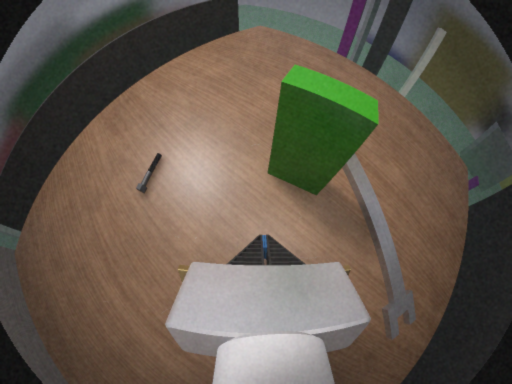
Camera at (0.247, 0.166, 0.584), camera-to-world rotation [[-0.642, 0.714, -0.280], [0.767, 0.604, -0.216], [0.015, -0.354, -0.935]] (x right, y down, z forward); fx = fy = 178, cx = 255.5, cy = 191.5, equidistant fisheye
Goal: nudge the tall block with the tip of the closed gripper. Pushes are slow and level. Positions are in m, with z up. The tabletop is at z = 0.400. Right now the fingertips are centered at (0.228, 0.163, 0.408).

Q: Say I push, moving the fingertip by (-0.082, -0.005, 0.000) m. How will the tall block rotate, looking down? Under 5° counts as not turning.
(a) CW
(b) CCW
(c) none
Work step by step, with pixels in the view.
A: The push goes from (263, 240) to (306, 179).
In the view, it goes mostly up.
The center of mass is at (310, 144). Projected to the push's height, it's at (297, 171).
The push's line passes right of the center of mass.
Pushing up, right of the center of mass, turns it counterclockwise.
Answer: b

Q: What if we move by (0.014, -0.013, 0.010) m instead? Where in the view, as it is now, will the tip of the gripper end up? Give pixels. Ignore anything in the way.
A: (243, 242)
